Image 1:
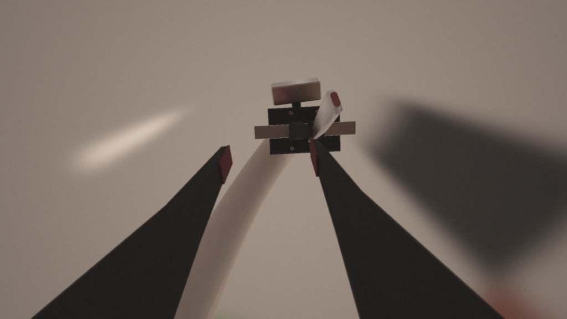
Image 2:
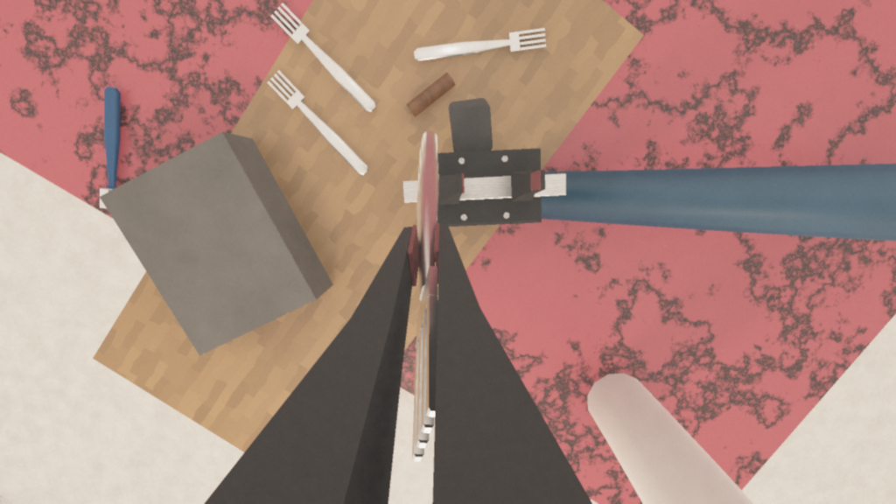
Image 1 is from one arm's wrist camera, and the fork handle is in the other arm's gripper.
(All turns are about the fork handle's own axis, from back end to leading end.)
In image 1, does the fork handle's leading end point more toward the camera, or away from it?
Toward
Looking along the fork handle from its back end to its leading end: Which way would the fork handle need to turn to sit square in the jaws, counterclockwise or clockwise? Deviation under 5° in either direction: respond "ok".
Counterclockwise
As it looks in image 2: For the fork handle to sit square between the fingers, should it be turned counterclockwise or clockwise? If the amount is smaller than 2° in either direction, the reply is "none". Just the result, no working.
Counterclockwise
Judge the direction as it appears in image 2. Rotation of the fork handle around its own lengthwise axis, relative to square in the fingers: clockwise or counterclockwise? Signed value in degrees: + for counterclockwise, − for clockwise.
-16
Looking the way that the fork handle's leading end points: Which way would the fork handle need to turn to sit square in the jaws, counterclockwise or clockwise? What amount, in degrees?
16° counterclockwise
